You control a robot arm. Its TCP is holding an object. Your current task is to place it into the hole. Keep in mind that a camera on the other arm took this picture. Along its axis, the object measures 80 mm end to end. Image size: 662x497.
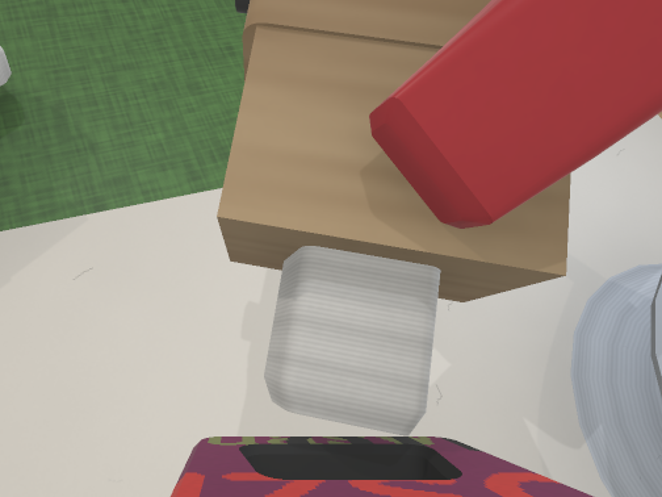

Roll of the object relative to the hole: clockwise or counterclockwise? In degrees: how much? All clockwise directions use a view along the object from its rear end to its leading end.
Clockwise, 3°

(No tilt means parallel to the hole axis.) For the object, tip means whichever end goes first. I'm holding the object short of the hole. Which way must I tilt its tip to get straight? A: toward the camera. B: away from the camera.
B

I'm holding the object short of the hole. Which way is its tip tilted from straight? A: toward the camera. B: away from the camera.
A

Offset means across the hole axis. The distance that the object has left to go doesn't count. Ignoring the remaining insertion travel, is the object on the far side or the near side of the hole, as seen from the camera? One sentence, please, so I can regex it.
It is on the far side.

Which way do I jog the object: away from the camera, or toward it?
toward

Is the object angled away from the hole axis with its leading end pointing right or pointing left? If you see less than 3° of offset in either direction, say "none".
Left

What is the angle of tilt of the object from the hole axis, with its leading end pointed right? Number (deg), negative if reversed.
-11

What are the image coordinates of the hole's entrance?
(346, 458)

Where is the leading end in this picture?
(339, 417)

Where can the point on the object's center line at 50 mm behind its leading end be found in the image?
(389, 57)

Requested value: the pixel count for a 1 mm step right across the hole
9.9

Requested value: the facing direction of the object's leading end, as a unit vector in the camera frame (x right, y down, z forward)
[-0.19, 0.96, -0.19]

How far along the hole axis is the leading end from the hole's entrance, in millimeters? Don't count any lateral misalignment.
3.1 mm

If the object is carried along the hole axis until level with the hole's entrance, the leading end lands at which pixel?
(341, 444)
